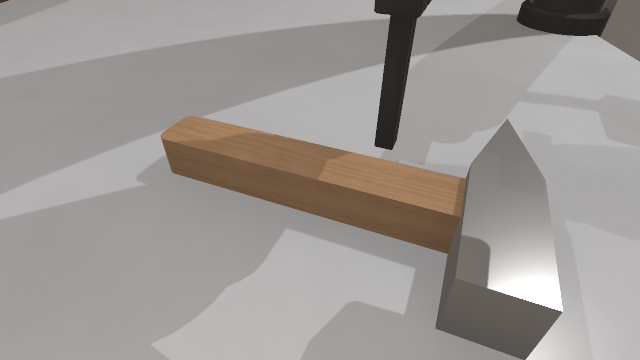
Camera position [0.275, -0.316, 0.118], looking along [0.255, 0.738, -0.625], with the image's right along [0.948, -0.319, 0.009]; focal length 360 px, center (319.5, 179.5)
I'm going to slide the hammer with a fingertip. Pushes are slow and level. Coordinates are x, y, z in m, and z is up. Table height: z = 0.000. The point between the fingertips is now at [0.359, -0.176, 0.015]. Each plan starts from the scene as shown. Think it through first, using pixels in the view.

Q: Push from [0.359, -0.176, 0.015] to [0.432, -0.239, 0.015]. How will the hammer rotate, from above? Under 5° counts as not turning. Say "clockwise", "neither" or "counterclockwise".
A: Center of mass: [476, 220]
Path: [385, 143] to [596, 188]
Looking along the push, its line passes 0.041 m left of the center of mass.
Pushing on the left turns it clockwise.
Answer: clockwise

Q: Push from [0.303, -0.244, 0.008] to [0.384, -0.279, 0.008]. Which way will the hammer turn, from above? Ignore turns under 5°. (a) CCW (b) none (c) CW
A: Center of mass: [476, 220]
Path: [328, 285] to [583, 303]
Looking along the push, its line passes 0.032 m right of the center of mass.
Pushing on the right turns it counterclockwise.
Answer: a

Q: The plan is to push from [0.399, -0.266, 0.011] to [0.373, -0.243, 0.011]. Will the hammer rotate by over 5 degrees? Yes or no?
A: Center of mass: [476, 220]
Path: [586, 257] to [489, 231]
Looking along the push, its line passes 0.001 m left of the center of mass.
That leaves almost no lever to turn it.
Answer: No
